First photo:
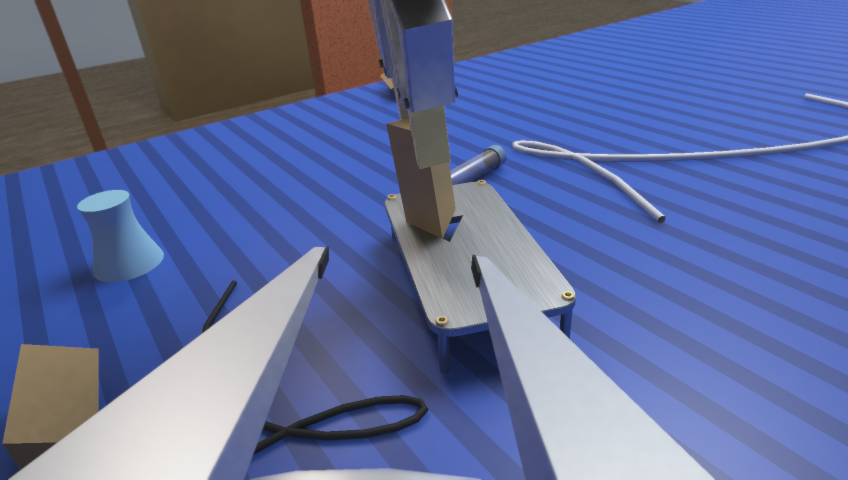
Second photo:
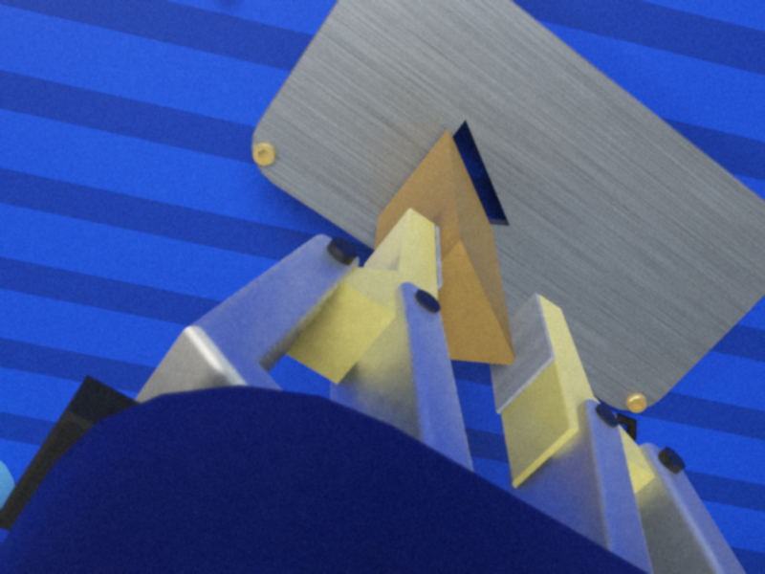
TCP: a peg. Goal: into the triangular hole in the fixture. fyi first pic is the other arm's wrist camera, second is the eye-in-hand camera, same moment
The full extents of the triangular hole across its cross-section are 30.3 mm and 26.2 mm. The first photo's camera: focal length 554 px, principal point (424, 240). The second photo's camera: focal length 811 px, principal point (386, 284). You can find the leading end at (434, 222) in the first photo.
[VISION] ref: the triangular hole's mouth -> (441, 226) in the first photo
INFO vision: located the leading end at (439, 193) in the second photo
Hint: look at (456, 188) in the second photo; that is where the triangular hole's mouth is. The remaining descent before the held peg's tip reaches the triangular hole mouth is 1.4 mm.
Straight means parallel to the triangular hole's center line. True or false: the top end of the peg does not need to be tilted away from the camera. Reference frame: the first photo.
False

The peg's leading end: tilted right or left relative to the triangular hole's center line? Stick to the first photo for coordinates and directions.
Right

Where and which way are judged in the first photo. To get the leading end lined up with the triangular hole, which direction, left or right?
Right

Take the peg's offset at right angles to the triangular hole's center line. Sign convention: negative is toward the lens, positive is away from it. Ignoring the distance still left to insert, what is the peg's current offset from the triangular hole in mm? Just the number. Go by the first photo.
2.3
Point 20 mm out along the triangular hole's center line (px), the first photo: (439, 194)
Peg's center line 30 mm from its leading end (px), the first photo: (426, 175)
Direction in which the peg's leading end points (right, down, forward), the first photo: [0.15, 0.82, 0.55]
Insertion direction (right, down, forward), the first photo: [0.07, 0.85, 0.52]
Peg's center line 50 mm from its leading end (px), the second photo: (445, 294)
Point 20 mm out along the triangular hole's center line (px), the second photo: (463, 214)
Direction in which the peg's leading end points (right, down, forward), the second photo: [0.03, -0.50, 0.87]
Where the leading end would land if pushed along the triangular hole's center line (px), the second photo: (438, 191)
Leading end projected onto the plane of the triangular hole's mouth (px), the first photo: (434, 225)
